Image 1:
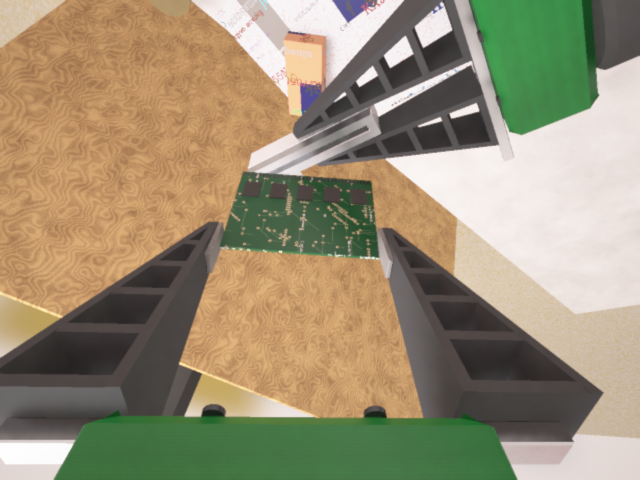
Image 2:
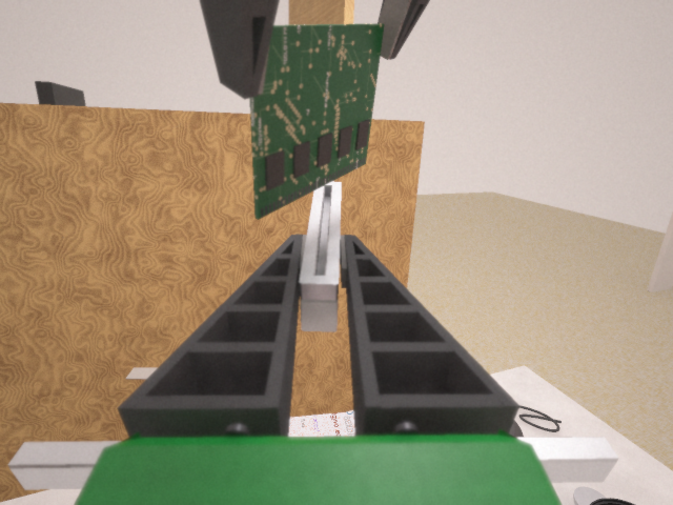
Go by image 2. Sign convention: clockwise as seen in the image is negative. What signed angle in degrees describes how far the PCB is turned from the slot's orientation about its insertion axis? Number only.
-33
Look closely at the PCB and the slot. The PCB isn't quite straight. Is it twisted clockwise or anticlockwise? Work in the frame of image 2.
clockwise
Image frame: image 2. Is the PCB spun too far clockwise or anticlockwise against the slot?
clockwise
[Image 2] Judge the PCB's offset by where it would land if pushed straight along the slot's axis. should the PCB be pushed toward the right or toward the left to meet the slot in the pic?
toward the right
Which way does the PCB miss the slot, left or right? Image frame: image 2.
left
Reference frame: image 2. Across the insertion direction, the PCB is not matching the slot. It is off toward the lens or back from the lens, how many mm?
Back from the lens, 3 mm.
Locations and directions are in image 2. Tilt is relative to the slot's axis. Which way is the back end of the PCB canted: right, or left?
It's canted right.
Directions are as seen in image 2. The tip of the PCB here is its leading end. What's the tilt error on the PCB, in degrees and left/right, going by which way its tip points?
3° left
